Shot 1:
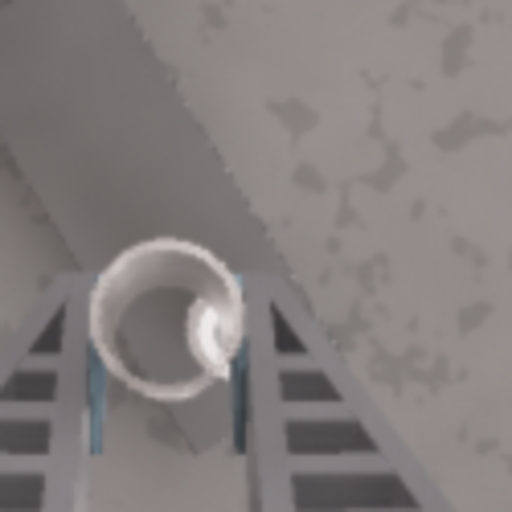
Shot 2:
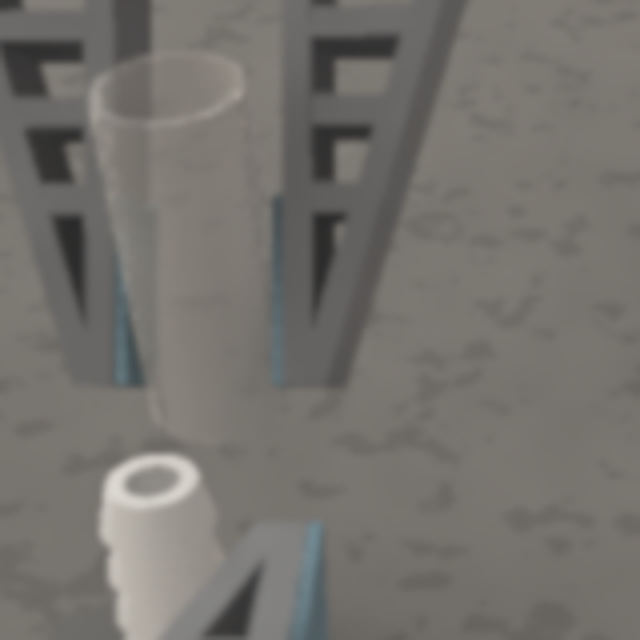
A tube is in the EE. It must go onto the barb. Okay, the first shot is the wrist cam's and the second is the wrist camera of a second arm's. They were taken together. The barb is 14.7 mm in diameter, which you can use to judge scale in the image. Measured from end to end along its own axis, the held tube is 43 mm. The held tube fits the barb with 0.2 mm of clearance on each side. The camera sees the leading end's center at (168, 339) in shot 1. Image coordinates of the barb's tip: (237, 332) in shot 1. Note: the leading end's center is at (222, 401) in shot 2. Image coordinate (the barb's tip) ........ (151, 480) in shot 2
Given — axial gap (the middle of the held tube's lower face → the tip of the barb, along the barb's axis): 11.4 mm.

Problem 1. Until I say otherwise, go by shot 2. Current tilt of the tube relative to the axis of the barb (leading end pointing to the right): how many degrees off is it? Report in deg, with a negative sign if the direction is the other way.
1
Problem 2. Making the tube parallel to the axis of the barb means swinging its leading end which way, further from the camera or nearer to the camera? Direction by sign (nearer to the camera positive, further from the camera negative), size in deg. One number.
5
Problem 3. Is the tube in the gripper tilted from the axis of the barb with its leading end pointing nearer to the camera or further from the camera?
Further
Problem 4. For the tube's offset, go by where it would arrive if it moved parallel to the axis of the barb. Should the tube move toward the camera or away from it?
away
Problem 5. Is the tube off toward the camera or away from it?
toward
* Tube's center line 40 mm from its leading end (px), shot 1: (167, 318)
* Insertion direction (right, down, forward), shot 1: [0.00, 0.08, 1.00]
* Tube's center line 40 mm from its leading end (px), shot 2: (171, 110)
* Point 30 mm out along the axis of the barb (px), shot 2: (114, 269)
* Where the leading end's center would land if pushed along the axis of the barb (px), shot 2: (233, 478)
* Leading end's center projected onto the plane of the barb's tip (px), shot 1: (168, 336)
